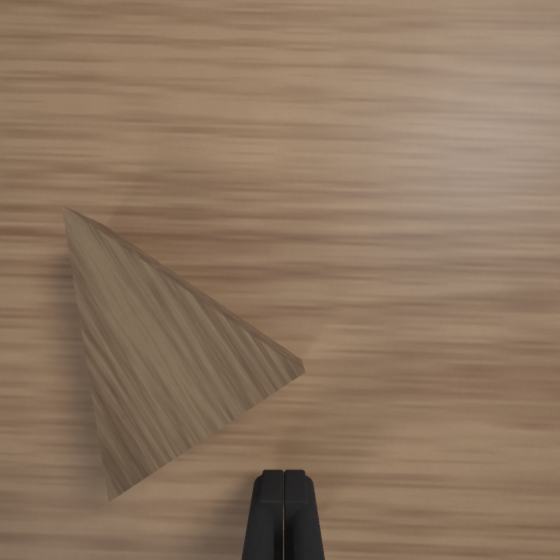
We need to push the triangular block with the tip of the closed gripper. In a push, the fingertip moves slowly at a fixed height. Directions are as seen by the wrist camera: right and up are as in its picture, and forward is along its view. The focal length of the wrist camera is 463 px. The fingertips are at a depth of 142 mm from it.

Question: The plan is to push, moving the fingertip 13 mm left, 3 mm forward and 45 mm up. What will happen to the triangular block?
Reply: It slides, and turns counterclockwise by about 30° (seen from above).
